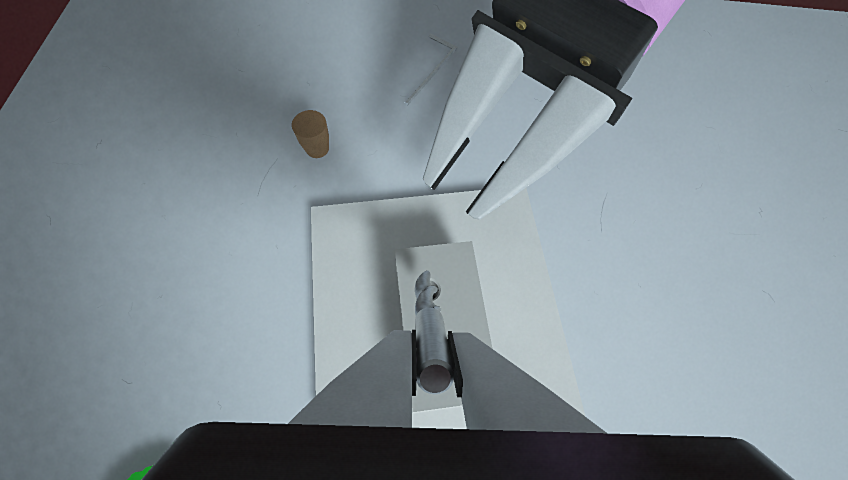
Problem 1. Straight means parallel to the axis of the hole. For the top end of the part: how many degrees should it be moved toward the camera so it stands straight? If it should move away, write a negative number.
-34.0°

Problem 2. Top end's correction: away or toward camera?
away

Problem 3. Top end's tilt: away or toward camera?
toward

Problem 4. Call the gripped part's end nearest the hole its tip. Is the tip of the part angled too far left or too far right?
Too far left

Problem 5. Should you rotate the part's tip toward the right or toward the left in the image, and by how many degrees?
Toward the right, 3.9°

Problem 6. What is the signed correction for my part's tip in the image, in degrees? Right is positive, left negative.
3.9°

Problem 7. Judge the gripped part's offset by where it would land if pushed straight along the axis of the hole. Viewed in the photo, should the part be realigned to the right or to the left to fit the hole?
Right

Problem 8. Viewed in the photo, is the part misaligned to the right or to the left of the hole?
Left
